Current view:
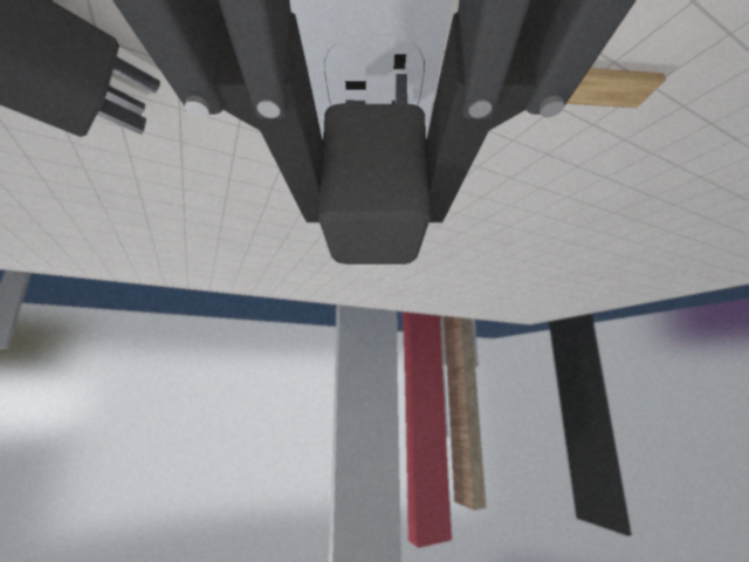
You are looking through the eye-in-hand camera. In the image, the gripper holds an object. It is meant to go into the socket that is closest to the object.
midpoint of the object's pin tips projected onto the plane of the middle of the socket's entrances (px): (374, 85)
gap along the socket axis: 8.4 mm
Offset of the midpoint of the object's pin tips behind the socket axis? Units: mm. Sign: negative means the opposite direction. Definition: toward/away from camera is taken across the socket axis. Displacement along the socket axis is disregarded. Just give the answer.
0.0
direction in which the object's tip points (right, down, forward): [0.00, -0.96, 0.29]
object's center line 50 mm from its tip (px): (374, 217)
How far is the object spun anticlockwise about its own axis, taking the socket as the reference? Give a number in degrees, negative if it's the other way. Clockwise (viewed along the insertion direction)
0
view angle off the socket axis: 45°
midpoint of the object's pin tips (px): (374, 102)
